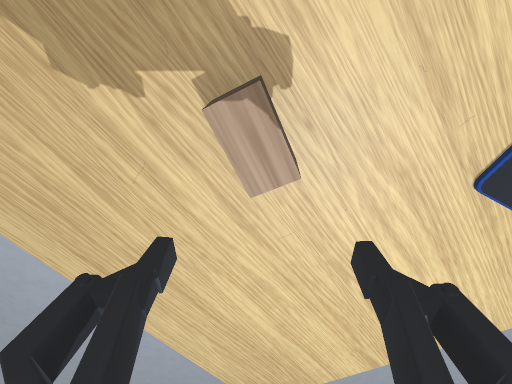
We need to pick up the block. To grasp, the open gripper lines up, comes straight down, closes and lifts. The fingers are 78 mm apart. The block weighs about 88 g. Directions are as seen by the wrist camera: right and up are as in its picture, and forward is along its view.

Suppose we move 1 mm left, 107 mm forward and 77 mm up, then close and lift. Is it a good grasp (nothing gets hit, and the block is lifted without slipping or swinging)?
Yes.

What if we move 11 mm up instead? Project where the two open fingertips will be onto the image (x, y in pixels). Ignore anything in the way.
[175, 224] and [352, 227]

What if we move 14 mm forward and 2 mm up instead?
[184, 238] and [341, 242]

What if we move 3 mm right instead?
[182, 248] and [359, 252]
